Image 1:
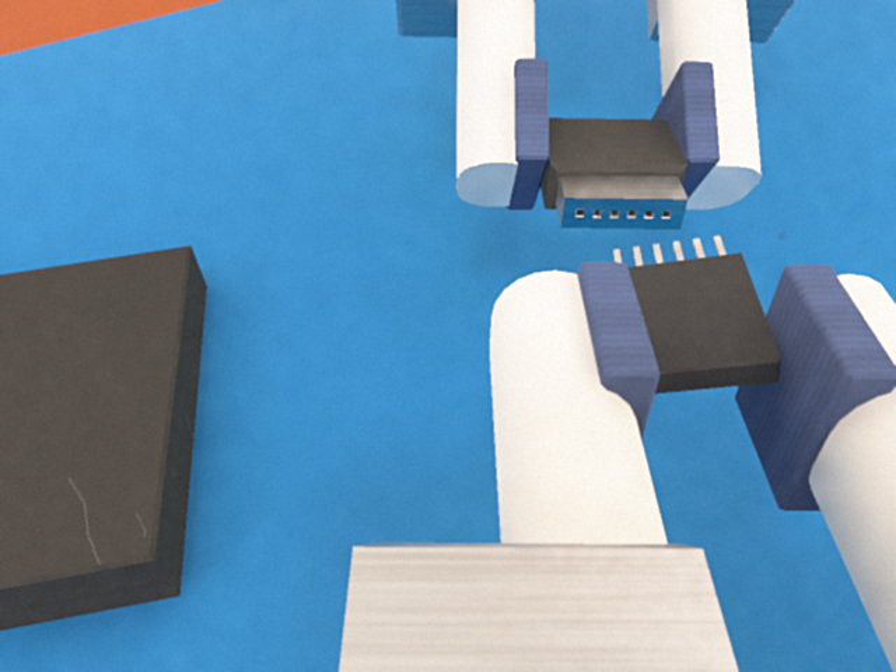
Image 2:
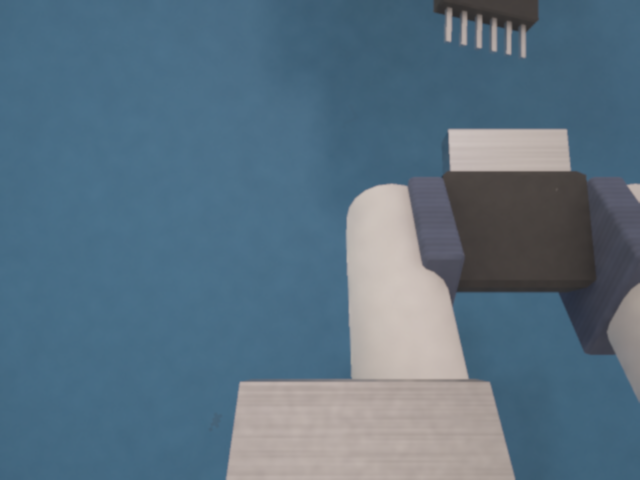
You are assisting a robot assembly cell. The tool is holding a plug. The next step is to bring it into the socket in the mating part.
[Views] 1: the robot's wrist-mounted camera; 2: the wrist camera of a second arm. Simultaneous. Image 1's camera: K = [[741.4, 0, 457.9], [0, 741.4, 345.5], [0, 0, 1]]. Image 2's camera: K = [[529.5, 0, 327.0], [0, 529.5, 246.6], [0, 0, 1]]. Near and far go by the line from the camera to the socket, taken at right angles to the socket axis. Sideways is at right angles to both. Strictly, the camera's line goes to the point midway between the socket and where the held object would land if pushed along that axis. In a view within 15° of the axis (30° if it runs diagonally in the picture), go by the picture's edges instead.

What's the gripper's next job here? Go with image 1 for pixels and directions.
Tilt the plug's rear end 4° right, pivoting on its tip. Twist it 13° clockwise, as seen from its rear end. Move the plug 3.9 mm left and 1.6 mm away from the camera. Then slide it straight in.

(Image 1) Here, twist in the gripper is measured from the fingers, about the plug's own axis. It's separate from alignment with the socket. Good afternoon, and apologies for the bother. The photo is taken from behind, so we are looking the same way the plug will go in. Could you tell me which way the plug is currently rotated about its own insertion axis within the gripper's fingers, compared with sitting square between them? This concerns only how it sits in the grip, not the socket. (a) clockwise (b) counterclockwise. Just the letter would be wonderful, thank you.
b

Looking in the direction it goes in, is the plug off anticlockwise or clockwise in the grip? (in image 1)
anticlockwise
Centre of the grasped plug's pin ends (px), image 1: [665, 245]
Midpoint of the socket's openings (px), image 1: [623, 213]
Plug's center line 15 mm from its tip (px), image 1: [684, 319]
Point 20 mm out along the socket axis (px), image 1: [651, 298]
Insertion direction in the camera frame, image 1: [-0.01, -0.67, 0.75]
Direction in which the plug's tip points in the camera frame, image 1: [0.07, -0.67, 0.74]
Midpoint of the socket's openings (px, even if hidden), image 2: [502, 136]
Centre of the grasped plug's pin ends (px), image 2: [485, 50]
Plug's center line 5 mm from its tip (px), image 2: [485, 21]
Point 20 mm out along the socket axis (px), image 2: [494, 21]
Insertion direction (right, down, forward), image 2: [0.00, 0.98, -0.19]
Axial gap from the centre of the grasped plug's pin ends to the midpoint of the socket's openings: 12.8 mm
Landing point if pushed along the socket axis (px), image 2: [490, 128]
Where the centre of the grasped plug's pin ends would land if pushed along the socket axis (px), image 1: [646, 195]

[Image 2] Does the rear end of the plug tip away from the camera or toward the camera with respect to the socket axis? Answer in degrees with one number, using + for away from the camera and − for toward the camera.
2

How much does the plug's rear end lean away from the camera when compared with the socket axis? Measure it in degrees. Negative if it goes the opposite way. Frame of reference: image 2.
2
